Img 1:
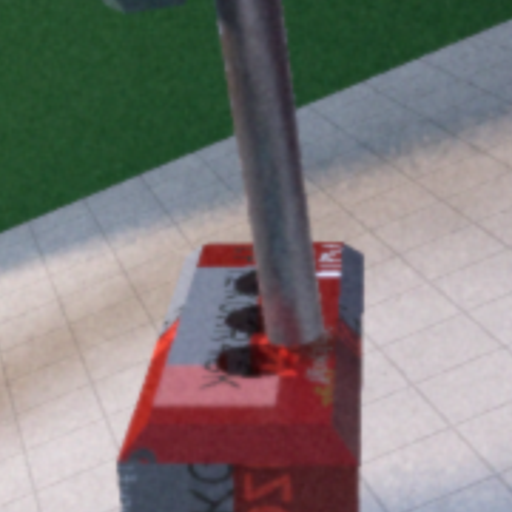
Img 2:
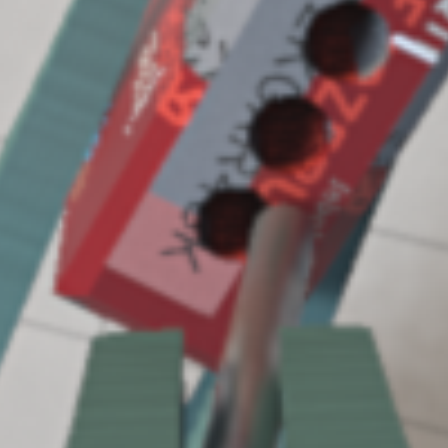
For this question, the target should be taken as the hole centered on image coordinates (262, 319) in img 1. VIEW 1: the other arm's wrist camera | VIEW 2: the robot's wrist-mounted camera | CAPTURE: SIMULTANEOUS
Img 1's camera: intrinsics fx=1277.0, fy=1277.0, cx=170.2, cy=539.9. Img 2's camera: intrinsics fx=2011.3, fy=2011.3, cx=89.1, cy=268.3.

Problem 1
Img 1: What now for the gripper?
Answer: Swing the gripped cylinder's tail end 7 degrees right, pivoting on its tip. Shift the gripped cylinder 3.0 mm left and 7.4 mm away from the camera. Then guide it straight in.
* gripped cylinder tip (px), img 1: (295, 332)
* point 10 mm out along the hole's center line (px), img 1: (259, 215)
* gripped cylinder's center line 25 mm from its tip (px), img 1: (254, 42)
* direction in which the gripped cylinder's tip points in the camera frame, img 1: [0.18, 0.81, 0.56]
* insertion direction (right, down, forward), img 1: [0.06, 0.84, 0.54]
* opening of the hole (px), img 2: (289, 134)
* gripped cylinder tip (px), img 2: (284, 233)
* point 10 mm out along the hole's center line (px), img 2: (295, 181)
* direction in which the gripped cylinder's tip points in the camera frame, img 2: [0.17, -0.40, 0.90]
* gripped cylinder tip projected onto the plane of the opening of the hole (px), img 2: (283, 224)
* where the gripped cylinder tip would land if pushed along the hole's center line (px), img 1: (295, 351)
